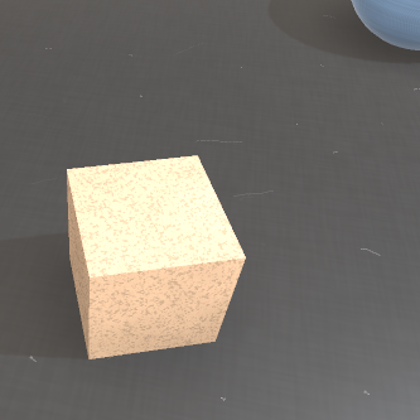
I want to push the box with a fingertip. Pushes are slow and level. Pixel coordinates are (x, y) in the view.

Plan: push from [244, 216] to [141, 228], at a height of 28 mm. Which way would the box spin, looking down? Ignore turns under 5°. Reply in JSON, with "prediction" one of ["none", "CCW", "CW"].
{"prediction": "CCW"}
